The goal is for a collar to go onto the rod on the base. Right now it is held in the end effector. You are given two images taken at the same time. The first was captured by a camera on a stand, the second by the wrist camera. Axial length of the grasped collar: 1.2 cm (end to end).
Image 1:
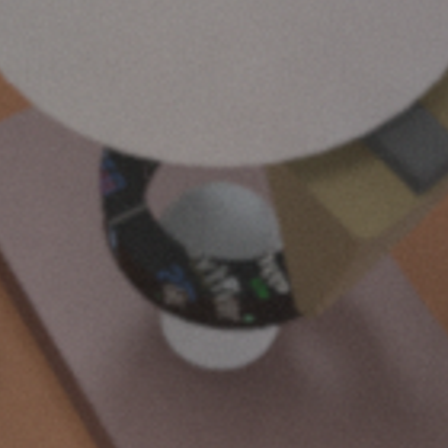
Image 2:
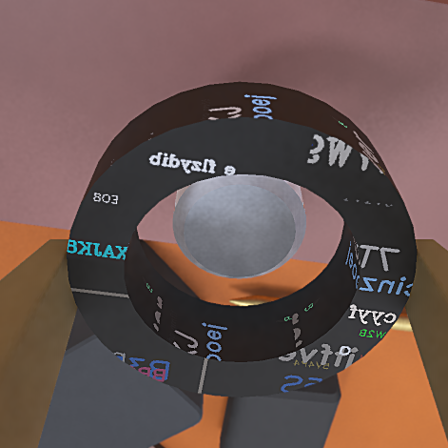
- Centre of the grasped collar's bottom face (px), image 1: (234, 209)
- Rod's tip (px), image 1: (217, 232)
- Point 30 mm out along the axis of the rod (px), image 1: (216, 148)
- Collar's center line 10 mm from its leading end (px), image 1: (234, 182)
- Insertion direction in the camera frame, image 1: [0.07, 0.59, 0.80]
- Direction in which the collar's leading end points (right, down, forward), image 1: [0.07, 0.59, 0.80]
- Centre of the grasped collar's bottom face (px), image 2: (240, 226)
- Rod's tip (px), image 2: (239, 232)
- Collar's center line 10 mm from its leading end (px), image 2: (241, 266)
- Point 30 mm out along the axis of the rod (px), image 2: (243, 378)
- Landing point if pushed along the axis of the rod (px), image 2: (239, 212)
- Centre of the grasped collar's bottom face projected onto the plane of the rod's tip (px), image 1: (234, 220)
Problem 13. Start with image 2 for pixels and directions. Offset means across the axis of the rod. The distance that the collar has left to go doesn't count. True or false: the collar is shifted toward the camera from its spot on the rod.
True
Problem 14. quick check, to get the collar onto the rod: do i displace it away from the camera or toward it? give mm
away from the camera, 3.9 mm
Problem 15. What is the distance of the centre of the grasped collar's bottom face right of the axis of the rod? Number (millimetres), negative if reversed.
0.1
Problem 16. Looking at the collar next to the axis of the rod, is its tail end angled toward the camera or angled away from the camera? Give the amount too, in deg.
0°
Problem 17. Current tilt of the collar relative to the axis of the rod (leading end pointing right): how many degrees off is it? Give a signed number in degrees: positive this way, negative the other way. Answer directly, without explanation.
0
